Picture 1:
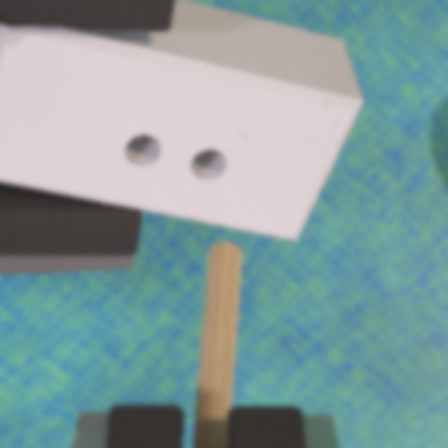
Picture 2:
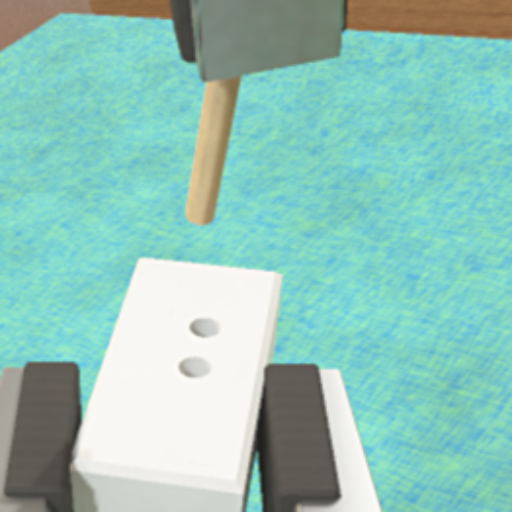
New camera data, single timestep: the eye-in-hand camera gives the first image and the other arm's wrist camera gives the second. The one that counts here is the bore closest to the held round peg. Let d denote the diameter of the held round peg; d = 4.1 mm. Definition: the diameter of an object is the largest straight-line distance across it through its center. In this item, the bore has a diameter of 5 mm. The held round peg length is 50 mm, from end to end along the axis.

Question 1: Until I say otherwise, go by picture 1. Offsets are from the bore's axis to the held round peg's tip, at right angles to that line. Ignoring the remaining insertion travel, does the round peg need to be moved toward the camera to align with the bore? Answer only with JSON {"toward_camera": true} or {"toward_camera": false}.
{"toward_camera": false}
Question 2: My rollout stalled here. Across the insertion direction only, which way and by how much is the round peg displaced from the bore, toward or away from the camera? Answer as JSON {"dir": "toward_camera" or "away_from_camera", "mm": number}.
{"dir": "toward_camera", "mm": 2}
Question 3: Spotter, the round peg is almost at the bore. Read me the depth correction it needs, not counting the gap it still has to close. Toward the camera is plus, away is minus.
-2 mm
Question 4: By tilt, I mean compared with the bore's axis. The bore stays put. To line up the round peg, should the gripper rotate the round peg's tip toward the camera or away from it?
Rotate the tip 2° away from the camera.
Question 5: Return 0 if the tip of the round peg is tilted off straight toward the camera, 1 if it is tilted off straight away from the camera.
0
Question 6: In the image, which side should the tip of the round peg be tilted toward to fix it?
Left
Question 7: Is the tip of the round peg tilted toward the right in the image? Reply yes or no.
yes
